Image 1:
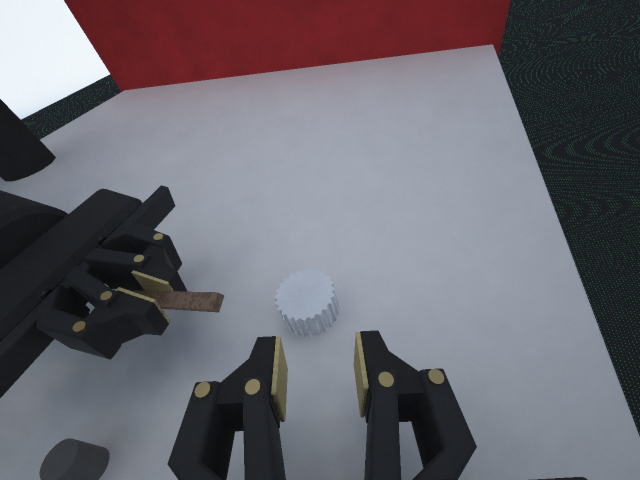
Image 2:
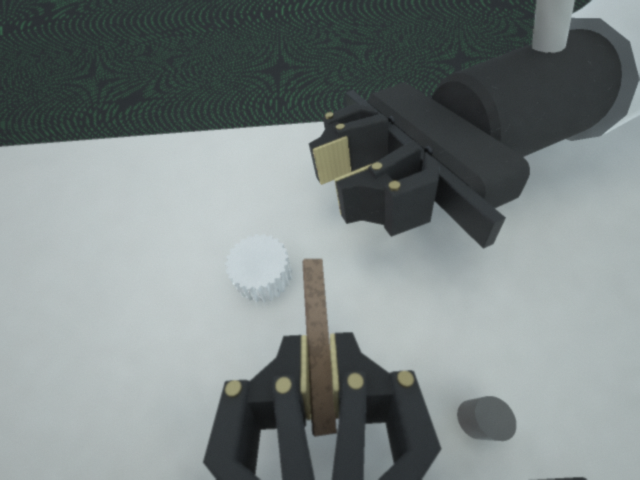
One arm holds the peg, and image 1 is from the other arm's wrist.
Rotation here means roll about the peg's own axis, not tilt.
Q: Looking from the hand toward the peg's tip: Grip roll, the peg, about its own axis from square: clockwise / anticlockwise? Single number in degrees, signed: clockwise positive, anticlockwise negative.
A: +14.9
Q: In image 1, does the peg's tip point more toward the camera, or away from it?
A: toward
